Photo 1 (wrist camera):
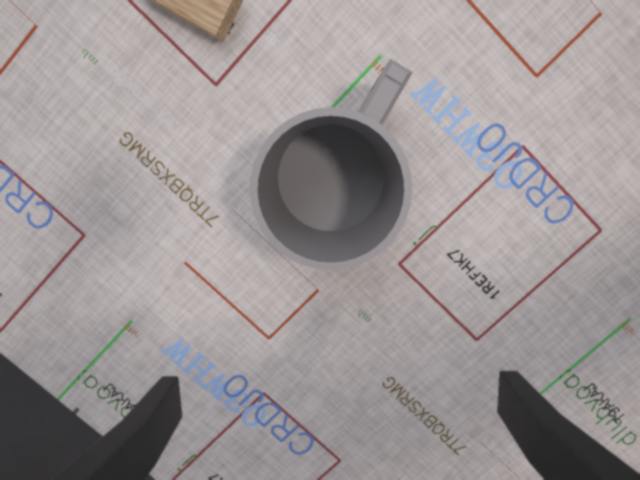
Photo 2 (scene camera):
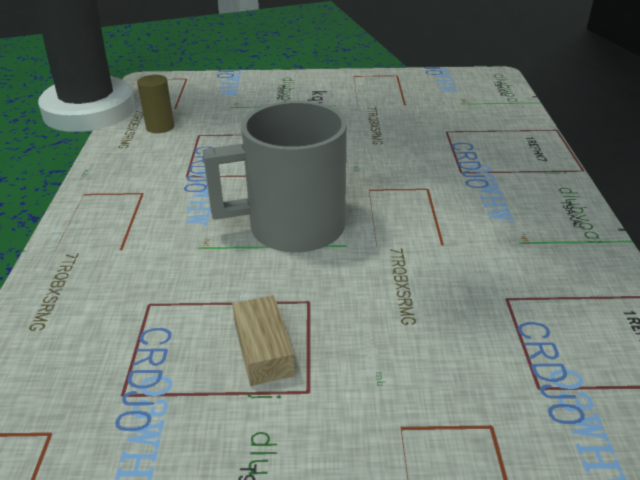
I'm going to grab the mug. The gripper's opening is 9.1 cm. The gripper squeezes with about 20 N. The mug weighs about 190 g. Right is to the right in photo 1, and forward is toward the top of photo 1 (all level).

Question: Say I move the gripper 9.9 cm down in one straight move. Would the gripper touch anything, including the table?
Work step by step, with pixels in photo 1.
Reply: Path of the gripper's tip: [337, 395] to [335, 289]
Height above the table: 16.7 cm to 6.8 cm
Nothing is in the way.
Answer: No
